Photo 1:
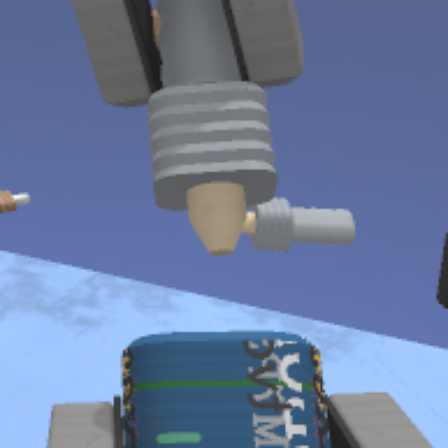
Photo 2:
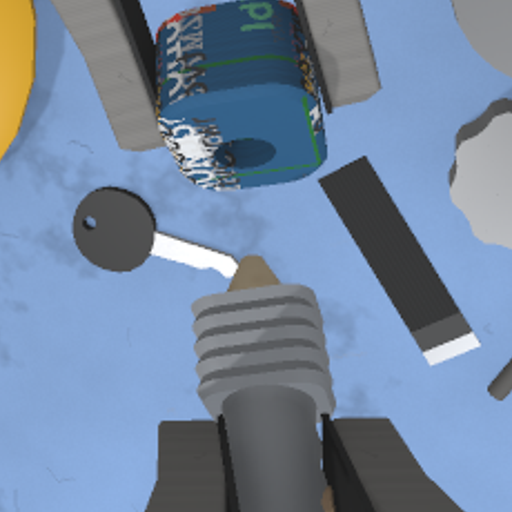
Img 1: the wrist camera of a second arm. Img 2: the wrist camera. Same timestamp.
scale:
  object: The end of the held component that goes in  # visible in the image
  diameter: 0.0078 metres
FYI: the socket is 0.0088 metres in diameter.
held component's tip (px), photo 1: (221, 252)
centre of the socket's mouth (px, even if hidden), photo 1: (222, 358)
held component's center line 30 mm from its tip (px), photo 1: (199, 47)
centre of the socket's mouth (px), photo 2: (245, 155)
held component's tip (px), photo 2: (251, 260)
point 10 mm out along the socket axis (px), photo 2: (250, 217)
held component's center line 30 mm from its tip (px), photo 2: (277, 483)
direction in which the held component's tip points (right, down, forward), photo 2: [-0.02, -0.78, 0.62]
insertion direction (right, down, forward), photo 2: [0.00, -0.82, 0.57]
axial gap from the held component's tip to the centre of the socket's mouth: 14.3 mm
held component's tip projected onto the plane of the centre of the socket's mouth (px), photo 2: (244, 170)
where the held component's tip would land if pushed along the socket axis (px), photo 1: (229, 365)

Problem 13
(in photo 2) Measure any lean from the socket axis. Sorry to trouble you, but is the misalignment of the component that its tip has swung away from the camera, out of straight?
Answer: Yes

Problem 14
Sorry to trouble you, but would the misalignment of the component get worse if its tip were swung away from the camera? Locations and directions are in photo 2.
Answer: Yes

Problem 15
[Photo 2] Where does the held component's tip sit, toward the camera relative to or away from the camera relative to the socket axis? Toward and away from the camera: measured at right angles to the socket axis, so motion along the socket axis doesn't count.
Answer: away

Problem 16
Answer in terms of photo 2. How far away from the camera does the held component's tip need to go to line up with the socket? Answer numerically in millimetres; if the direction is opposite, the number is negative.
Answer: -4.6

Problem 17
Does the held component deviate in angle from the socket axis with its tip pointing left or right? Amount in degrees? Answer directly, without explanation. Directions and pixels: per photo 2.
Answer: left, 2 degrees

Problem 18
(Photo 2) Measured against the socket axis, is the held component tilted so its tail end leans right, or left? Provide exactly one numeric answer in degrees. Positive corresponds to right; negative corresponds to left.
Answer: 2

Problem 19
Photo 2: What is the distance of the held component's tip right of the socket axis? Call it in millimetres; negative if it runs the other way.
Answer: -0.3

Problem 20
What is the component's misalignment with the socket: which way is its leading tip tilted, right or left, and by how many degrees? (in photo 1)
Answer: Right, 2 degrees

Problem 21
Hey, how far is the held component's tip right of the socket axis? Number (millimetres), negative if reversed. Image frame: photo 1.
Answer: 0.9

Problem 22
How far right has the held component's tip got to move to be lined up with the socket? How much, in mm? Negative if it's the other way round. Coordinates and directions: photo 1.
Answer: -0.9
